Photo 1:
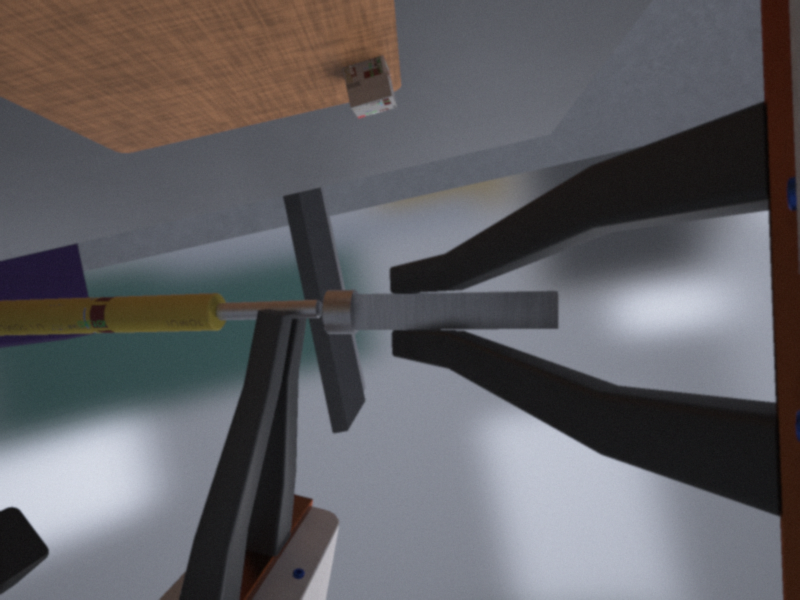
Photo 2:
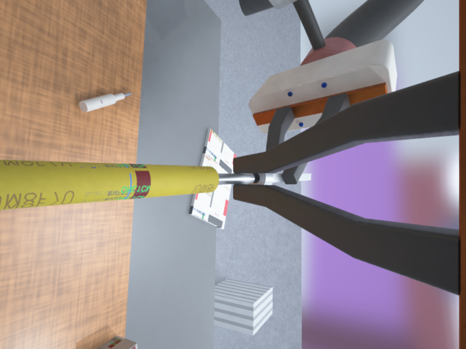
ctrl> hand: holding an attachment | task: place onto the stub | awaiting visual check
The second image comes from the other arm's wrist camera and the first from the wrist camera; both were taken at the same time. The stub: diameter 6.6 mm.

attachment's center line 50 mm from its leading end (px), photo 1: (468, 310)
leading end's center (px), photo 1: (328, 312)
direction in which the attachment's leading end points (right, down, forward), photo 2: [-0.62, 0.00, -0.78]
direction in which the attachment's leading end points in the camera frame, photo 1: [-0.99, 0.01, 0.14]
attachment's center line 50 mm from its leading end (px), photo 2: (289, 177)
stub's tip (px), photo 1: (321, 308)
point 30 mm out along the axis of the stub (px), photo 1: (403, 306)
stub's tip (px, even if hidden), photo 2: (251, 178)
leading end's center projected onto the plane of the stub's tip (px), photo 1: (321, 312)
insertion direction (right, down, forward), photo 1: [-0.99, 0.03, 0.14]

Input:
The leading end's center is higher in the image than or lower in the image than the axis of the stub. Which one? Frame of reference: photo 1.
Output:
lower
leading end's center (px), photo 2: (255, 178)
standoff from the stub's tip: 2.8 mm
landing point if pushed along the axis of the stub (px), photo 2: (252, 178)
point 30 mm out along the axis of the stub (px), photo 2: (273, 177)

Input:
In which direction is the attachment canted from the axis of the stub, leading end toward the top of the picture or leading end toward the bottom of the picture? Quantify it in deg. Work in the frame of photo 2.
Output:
0.0°

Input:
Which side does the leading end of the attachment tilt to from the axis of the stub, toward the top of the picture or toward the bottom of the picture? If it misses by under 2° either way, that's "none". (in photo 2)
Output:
none
